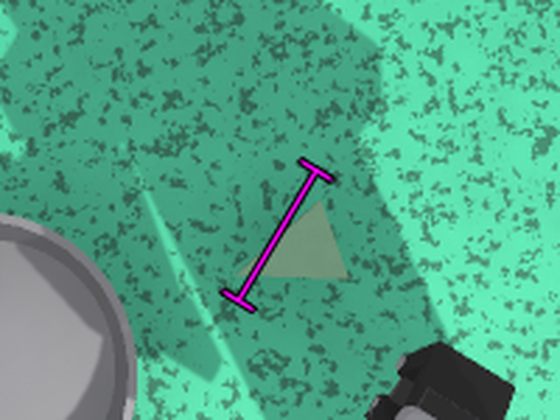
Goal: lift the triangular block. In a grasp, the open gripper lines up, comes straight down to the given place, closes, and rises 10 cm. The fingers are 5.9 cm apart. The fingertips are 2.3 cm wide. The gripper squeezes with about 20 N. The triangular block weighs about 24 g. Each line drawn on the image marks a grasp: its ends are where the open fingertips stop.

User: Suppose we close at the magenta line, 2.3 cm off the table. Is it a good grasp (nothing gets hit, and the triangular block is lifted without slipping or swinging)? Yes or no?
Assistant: Yes
